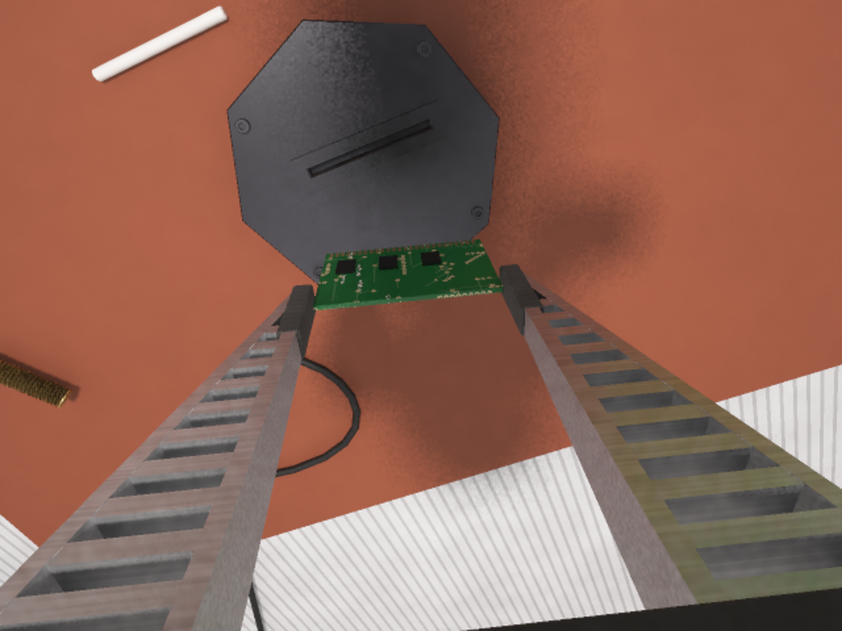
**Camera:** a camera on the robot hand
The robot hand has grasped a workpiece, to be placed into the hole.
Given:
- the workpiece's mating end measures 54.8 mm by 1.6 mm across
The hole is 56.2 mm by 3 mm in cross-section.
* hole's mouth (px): (369, 149)
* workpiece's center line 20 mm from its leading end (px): (405, 271)
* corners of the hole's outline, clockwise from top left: (308, 170), (429, 120), (431, 127), (311, 176)
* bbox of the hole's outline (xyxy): [308, 120, 431, 176]
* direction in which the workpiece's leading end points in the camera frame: [-0.07, -0.48, 0.87]
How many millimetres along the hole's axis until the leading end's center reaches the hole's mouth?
Unclear when looking along the axis: probably 39 to 63 mm. A side view would settle it.
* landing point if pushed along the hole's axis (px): (399, 204)
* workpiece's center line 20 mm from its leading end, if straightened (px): (405, 271)
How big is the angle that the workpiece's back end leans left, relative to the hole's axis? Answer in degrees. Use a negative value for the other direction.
0.0
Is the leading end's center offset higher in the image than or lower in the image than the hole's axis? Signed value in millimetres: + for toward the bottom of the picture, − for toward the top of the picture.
24.2
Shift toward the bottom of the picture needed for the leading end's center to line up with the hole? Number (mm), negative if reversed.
-24.2
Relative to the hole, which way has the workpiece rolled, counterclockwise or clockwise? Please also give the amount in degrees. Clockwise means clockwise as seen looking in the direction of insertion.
16.1 deg clockwise
